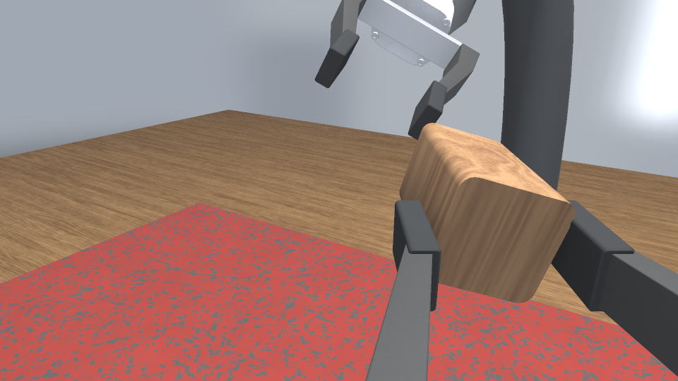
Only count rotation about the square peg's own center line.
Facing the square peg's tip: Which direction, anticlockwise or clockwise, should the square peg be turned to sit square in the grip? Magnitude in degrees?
Clockwise, 16°
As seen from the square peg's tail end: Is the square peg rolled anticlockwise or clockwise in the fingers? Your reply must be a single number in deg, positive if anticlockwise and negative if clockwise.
-16
